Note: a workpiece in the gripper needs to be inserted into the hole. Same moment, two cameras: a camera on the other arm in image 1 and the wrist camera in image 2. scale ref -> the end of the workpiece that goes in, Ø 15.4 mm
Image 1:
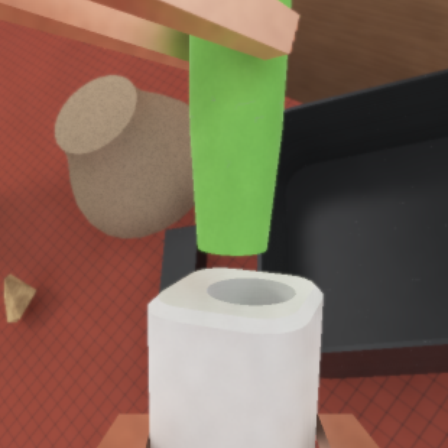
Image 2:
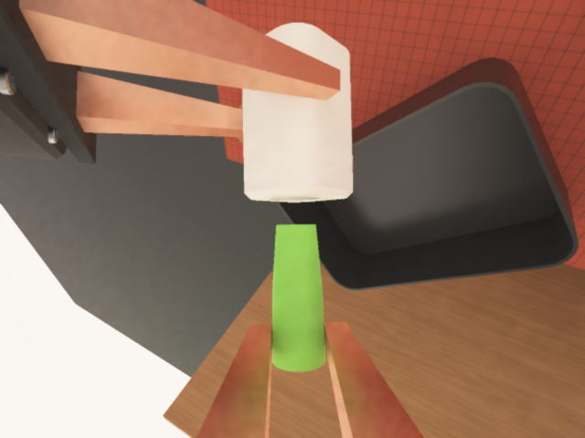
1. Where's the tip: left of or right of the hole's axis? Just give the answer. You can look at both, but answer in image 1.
Left
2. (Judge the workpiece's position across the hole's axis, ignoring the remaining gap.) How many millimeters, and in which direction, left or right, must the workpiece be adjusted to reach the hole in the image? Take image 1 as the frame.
3 mm, right
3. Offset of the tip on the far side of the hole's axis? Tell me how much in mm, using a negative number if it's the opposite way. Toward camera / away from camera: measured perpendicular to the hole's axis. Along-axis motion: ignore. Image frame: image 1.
-2
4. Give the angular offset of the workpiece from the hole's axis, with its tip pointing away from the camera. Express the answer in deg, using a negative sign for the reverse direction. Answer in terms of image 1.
0
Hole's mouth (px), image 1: (251, 290)
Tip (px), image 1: (232, 247)
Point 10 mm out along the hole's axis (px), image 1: (252, 236)
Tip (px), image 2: (295, 224)
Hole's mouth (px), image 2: (294, 198)
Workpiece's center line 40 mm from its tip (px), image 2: (298, 355)
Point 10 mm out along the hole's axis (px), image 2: (295, 230)
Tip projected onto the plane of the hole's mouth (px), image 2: (295, 197)
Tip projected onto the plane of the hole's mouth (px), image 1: (231, 293)
